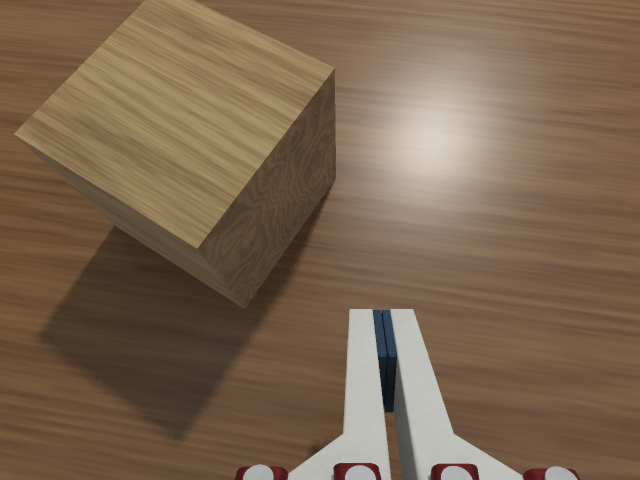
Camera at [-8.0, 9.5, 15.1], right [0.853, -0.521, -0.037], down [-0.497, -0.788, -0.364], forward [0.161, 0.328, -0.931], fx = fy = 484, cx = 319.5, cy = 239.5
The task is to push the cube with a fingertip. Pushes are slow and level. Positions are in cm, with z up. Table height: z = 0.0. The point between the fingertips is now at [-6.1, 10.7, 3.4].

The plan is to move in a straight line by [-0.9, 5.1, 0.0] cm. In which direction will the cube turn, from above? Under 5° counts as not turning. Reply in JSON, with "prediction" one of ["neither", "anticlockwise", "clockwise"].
{"prediction": "neither"}

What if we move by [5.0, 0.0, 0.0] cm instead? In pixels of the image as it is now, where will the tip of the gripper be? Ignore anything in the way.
[542, 234]

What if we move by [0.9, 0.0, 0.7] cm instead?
[416, 310]
